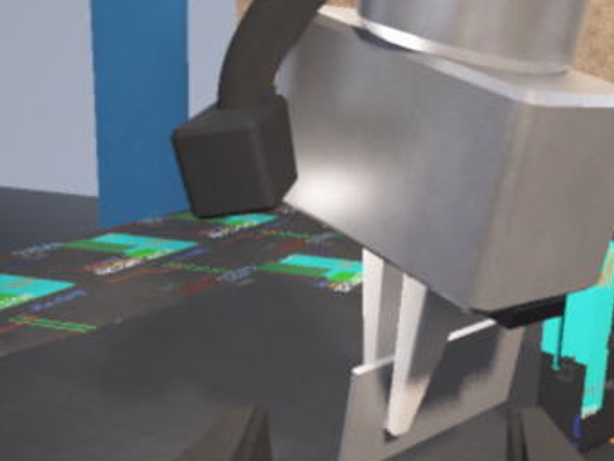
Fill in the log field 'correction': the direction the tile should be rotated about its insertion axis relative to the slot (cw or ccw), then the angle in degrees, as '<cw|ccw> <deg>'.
ccw 12
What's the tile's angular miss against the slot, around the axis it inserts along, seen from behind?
12 degrees clockwise
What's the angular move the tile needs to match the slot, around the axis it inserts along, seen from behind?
12 degrees counterclockwise
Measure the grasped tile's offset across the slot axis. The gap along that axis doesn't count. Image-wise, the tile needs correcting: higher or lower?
Higher
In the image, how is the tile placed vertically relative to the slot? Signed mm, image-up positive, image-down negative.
-6.9 mm
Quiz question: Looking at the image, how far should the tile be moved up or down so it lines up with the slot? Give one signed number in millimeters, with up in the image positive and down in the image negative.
+6.9 mm
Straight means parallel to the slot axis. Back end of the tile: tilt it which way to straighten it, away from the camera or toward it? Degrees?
Away from the camera, 2°
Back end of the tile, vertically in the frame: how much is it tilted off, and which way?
5°, down
